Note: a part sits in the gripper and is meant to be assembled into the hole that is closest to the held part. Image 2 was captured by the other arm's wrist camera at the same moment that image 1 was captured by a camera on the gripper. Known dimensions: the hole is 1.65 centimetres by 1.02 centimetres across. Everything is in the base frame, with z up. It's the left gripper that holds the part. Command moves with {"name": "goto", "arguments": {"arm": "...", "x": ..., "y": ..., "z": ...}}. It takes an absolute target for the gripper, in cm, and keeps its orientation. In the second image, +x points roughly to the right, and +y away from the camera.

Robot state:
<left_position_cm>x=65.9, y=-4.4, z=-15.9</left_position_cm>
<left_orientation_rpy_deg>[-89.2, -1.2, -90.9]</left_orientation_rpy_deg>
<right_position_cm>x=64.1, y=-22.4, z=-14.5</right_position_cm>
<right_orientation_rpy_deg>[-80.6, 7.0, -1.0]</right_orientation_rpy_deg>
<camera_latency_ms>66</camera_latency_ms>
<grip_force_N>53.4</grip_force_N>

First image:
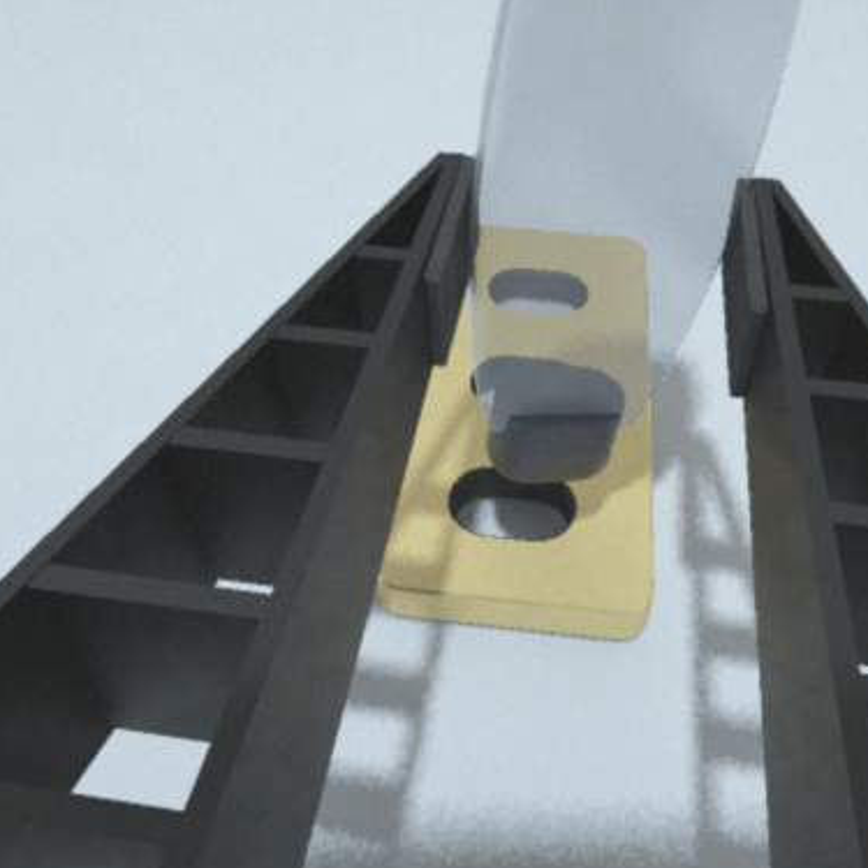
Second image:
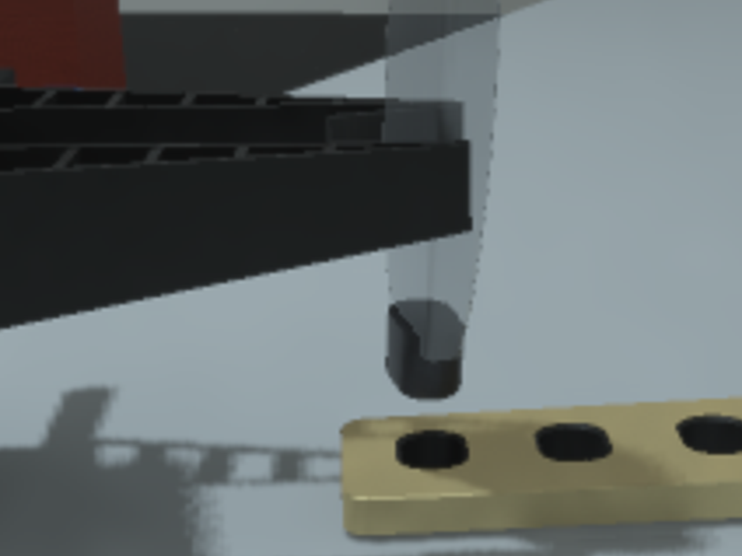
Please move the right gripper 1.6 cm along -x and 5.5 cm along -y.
{"name": "goto", "arguments": {"arm": "right", "x": 62.5, "y": -27.9, "z": -14.5}}
